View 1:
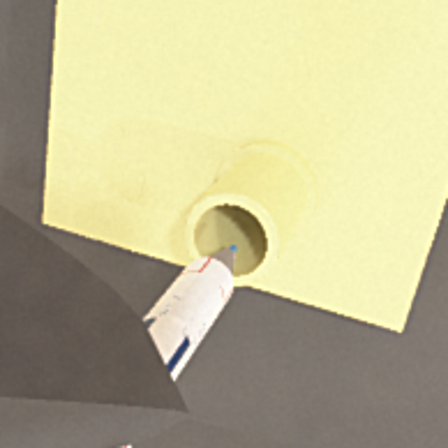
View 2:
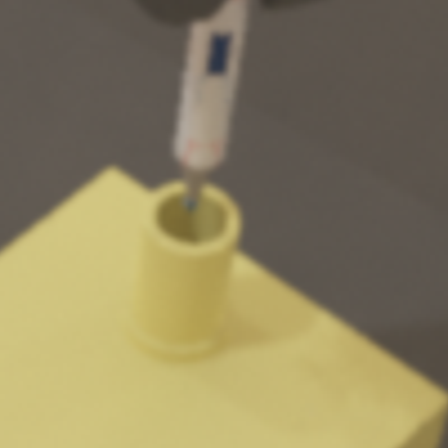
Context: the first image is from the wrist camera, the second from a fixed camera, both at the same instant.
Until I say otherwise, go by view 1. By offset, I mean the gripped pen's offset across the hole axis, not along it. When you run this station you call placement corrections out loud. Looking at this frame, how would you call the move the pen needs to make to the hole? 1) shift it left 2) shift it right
1

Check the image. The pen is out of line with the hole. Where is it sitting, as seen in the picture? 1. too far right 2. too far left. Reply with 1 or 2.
1

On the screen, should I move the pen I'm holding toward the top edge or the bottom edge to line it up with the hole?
top

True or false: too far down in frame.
True

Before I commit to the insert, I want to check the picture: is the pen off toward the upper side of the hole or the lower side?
It's off toward the lower side in the picture.
